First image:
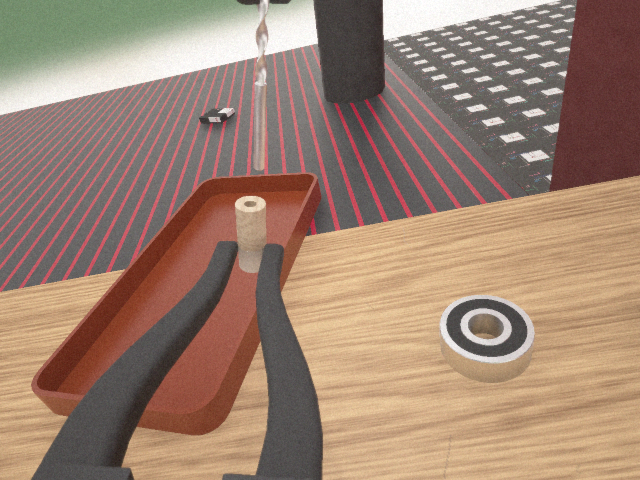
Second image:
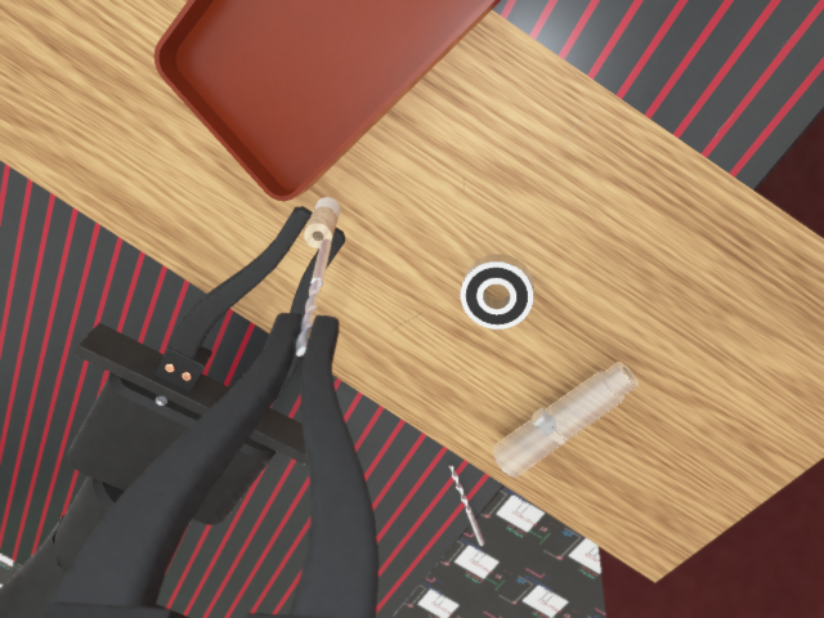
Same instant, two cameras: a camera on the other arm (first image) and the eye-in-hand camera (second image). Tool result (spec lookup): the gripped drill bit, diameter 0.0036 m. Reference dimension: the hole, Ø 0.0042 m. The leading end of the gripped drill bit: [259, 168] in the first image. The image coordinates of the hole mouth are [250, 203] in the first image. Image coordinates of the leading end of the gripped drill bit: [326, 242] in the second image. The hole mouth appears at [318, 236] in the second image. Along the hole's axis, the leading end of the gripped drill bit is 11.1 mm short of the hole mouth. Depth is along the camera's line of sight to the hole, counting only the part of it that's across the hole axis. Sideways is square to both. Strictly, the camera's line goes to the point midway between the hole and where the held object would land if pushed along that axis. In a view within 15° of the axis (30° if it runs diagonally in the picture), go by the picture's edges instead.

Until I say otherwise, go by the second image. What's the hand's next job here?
Tilt the gripped drill bit's tail end 2° left, pivoting on its leading end. Move the gripped drill bit 4 mm left and 4 mm to the far side. Then slide it straight in.

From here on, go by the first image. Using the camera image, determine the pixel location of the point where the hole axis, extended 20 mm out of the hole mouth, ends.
[248, 149]

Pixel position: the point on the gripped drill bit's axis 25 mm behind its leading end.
[260, 94]

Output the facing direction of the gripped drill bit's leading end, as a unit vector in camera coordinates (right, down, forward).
[-0.10, 0.80, 0.60]

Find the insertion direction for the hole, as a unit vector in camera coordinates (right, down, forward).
[-0.06, 0.80, 0.60]

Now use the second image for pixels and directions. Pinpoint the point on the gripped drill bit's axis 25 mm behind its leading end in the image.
[318, 277]

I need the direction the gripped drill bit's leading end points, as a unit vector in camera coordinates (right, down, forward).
[-0.03, -0.55, 0.84]

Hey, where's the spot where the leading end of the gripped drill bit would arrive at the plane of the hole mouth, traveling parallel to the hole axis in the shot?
[330, 229]

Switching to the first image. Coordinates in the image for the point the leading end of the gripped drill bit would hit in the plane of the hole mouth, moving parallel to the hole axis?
[259, 196]
